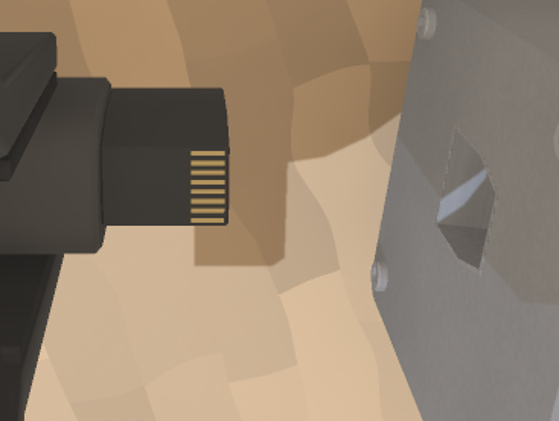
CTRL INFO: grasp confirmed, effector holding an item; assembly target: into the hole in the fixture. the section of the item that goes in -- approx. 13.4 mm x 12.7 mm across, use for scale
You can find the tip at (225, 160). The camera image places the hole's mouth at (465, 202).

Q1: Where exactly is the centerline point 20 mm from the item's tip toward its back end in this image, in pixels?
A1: (49, 160)
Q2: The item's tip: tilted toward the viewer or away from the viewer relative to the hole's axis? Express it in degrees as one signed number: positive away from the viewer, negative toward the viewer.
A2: -3
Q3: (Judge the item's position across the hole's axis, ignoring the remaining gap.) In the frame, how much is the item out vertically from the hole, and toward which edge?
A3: 2 mm, toward the top edge
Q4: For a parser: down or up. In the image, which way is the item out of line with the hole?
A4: up
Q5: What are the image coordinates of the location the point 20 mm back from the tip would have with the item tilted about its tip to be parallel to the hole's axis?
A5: (50, 141)
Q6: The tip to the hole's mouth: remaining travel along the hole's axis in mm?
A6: 29 mm
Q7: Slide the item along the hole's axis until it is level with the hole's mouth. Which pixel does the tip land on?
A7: (479, 187)
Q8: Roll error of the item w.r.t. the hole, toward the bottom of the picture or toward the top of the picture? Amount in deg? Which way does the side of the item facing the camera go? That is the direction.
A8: 0°
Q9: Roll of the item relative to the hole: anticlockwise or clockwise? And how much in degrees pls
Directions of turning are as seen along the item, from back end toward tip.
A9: 0°
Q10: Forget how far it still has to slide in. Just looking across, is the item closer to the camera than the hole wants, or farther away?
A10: closer
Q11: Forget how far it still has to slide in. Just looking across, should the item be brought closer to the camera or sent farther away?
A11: farther away
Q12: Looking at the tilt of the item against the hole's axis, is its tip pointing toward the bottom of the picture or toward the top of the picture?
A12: up
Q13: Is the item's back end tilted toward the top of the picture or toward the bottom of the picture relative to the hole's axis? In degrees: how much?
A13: down, 6°
